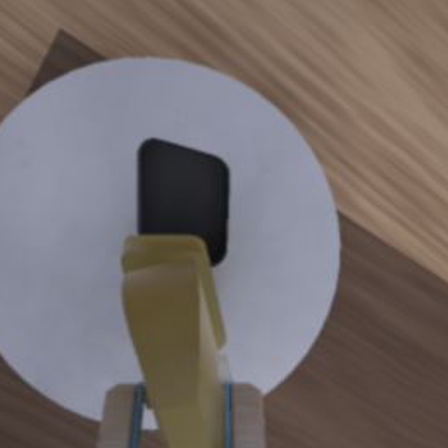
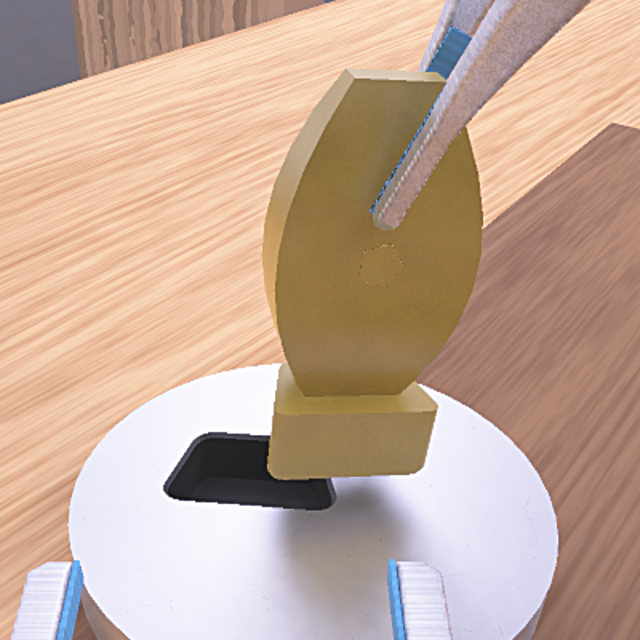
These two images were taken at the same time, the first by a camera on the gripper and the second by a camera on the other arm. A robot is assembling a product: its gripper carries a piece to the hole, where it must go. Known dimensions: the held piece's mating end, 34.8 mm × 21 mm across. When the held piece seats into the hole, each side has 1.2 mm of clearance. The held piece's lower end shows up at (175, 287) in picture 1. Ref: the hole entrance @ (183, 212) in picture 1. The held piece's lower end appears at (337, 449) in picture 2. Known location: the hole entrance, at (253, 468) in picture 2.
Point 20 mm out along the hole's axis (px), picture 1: (180, 226)
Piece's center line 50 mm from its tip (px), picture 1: (182, 369)
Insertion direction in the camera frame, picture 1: [-0.01, -0.34, 0.94]
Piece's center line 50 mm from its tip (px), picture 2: (371, 235)
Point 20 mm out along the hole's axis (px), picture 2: (253, 398)
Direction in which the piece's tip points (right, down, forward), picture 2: [-0.08, 0.78, 0.62]
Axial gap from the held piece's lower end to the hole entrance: 8.6 mm
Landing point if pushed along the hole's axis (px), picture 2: (335, 478)
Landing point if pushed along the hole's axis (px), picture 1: (176, 279)
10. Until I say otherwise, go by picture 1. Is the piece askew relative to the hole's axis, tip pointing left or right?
Left
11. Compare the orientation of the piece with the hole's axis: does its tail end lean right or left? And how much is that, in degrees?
Right, 4°
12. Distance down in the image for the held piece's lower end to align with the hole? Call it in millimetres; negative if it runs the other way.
-19.1
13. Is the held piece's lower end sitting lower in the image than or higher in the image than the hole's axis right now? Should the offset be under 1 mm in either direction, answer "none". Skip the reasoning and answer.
Lower
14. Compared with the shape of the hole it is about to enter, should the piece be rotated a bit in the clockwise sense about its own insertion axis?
Yes
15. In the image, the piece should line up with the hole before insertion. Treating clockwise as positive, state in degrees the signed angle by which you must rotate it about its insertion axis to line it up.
+14°
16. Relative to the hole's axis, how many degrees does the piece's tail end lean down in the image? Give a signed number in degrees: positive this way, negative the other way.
3
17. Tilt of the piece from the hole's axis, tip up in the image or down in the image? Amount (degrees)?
Up, 3°
